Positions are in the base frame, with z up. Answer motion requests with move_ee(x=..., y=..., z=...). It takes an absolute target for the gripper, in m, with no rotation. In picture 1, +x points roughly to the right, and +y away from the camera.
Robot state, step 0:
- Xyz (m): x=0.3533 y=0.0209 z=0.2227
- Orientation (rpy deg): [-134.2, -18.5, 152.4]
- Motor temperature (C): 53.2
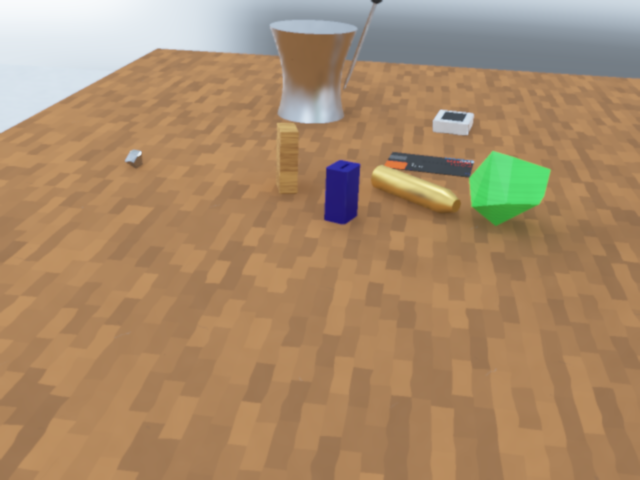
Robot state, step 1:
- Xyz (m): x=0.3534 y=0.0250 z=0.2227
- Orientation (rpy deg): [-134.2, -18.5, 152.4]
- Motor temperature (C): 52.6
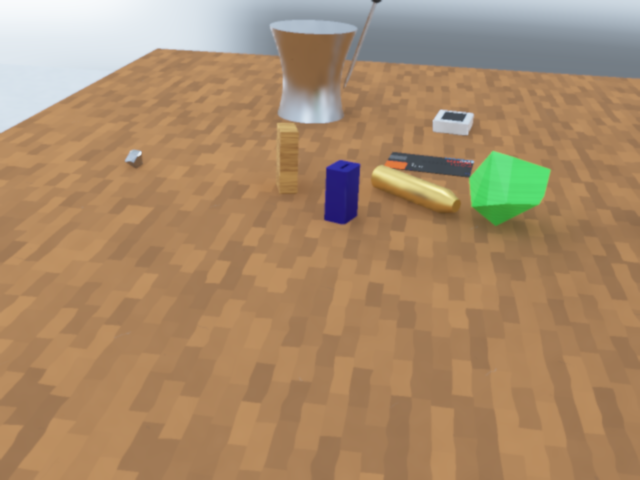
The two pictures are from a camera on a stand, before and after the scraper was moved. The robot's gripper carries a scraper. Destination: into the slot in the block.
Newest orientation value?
[-134.2, -18.5, 152.4]
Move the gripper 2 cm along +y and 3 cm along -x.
move_ee(x=0.3234, y=0.0450, z=0.2227)
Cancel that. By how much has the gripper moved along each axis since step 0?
x=0.0001 y=0.0041 z=0.0000
